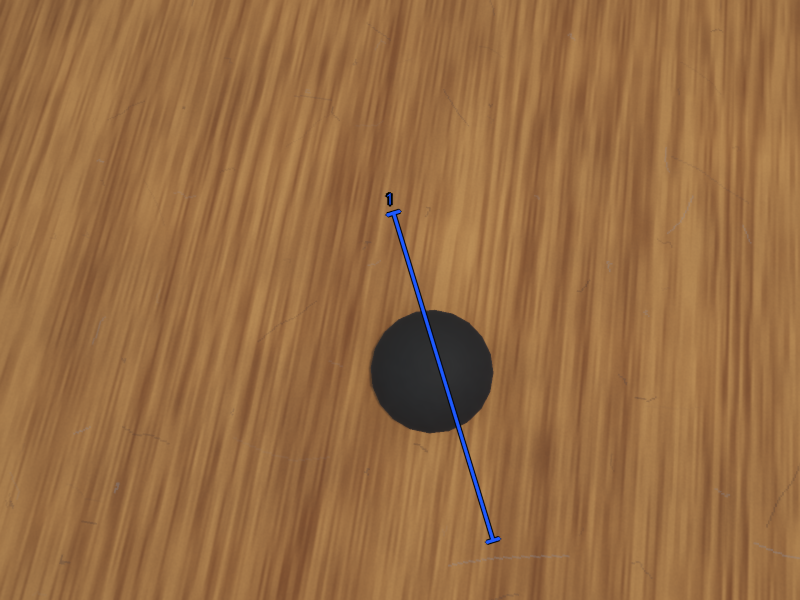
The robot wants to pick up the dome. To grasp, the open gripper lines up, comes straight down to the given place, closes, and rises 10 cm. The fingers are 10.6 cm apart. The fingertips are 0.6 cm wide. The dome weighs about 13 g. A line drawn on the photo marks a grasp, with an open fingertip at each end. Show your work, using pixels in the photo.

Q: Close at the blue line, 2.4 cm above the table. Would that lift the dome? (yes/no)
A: Open fingertips: [393, 213] and [493, 540]
Way in: clear.
Between the pads: nothing. They close 0.2 cm short of it.
Answer: no
